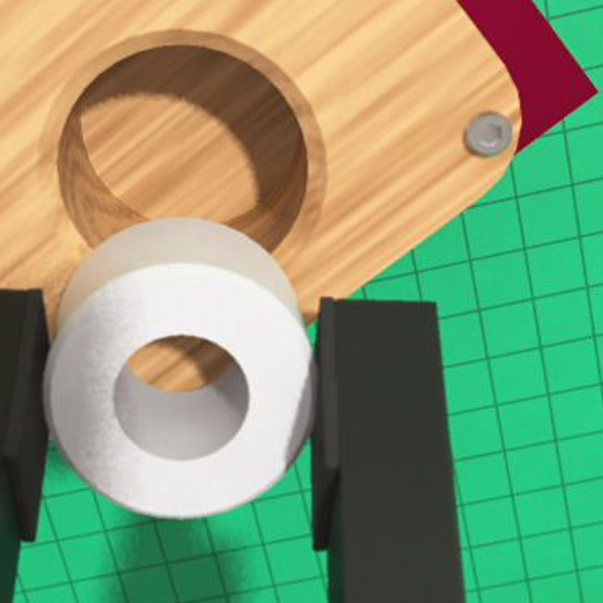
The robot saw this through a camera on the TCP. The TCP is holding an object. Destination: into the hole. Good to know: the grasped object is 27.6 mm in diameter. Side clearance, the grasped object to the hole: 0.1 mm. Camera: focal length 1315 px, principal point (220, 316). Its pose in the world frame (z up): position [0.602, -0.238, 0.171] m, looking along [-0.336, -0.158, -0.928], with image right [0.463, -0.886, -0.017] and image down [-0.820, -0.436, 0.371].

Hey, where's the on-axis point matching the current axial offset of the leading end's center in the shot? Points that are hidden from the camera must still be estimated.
(180, 182)
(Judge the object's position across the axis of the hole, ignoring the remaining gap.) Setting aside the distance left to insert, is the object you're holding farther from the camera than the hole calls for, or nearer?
Farther
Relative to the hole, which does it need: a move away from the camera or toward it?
toward
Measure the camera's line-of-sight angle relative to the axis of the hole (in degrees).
16°
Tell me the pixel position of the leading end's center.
(179, 335)
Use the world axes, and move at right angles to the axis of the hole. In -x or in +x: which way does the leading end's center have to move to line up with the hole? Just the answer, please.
+x
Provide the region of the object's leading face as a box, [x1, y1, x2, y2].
[56, 217, 301, 447]
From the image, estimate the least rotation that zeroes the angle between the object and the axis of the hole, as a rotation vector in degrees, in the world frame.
[-2, -4, 0]
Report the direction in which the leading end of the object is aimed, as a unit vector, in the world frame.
[-0.07, 0.03, -1.00]
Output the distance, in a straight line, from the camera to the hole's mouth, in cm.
14.4 cm
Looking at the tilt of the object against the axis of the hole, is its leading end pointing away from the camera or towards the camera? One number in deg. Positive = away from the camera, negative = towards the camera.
3
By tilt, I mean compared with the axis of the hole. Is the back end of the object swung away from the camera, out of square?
No
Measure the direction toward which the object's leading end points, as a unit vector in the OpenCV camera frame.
[-0.04, -0.33, 0.94]
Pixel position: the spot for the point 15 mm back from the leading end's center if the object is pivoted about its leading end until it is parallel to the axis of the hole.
(172, 392)
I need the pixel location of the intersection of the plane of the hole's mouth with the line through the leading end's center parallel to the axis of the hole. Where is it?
(180, 326)
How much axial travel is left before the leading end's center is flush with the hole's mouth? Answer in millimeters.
2.8 mm
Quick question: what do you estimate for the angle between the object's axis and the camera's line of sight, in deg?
20°
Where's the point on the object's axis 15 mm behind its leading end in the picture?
(181, 386)
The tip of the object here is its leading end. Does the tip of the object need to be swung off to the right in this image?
Yes.
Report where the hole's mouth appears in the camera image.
(181, 175)
